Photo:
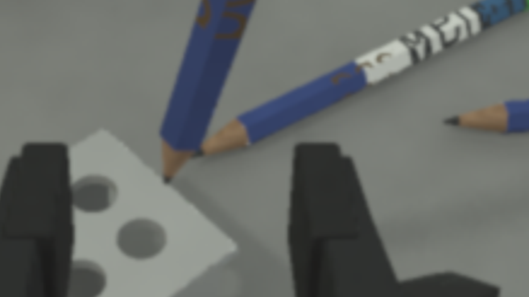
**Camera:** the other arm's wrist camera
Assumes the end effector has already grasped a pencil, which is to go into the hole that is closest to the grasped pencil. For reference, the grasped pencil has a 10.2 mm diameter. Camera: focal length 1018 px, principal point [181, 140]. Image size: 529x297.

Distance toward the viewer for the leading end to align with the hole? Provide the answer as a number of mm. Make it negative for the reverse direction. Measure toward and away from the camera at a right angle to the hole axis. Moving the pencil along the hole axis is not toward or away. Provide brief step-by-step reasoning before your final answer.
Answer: Leading end at [165, 183], hole at [141, 238]
Gap along the axis ≈ 21.0 mm
Pushed straight in, it lands at [165, 241]
Its miss has a component of 2.9 px toward the viewer
Scale that way ≈ 3.44 px/mm
Offset = 2.9 / 3.44 = 0.8 mm
Answer: -0.8
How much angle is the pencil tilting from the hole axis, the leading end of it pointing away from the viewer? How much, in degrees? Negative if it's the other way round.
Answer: 5
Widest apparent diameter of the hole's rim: 51 px
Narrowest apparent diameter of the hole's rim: 41 px
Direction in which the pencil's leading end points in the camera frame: [-0.21, 0.60, 0.77]
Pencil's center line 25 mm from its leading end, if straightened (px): [165, 103]
